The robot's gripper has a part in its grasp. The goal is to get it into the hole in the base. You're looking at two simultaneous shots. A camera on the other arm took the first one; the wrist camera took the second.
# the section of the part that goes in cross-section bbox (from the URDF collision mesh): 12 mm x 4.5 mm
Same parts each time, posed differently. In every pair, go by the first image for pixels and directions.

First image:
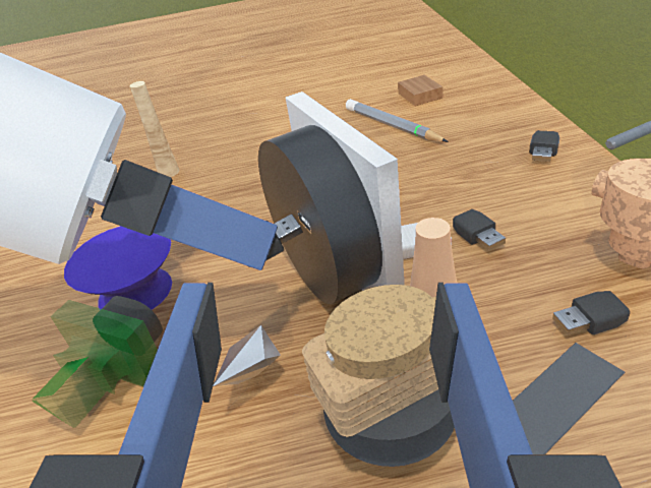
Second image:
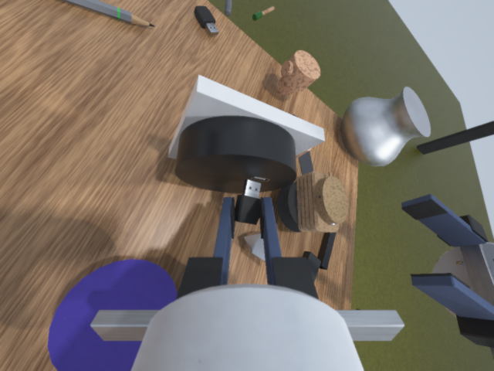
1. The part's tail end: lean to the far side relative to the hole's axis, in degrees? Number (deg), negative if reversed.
+10
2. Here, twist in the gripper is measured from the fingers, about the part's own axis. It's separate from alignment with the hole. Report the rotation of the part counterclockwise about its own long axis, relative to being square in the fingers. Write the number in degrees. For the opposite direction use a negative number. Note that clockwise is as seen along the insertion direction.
-29
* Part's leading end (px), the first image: (297,223)
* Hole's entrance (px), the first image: (304,221)
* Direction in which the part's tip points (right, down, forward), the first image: [0.87, -0.49, 0.11]

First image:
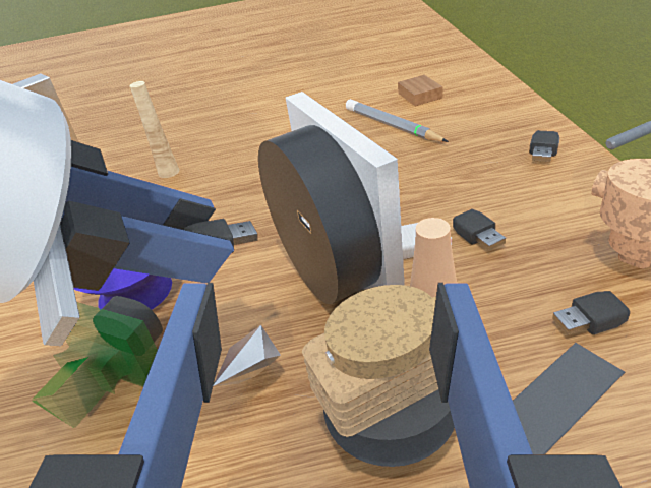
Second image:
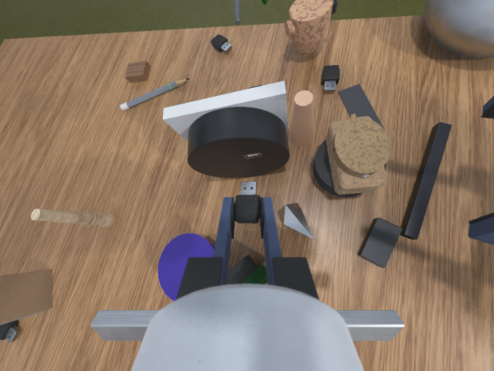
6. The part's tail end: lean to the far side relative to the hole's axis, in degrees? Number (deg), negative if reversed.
-2
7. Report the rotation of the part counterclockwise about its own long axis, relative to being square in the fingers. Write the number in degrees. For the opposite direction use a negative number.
+14
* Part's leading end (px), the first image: (254,230)
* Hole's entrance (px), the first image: (304,221)
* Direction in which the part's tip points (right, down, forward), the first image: [0.93, -0.19, 0.33]

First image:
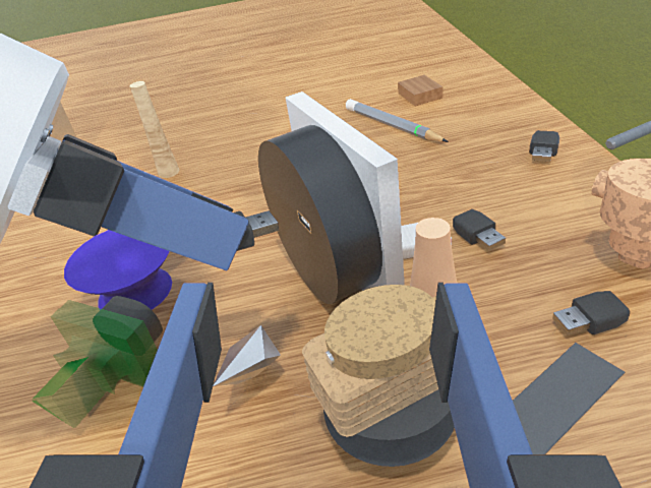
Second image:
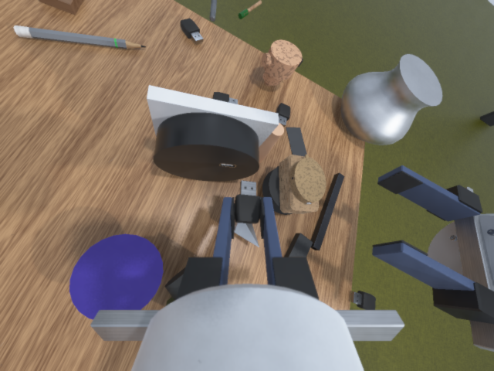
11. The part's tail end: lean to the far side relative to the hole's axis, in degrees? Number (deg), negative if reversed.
0
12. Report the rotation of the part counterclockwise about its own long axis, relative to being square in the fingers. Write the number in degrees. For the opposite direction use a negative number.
-15
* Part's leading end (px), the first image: (274,220)
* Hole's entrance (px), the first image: (304,221)
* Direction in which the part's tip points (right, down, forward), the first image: [0.91, -0.28, 0.30]
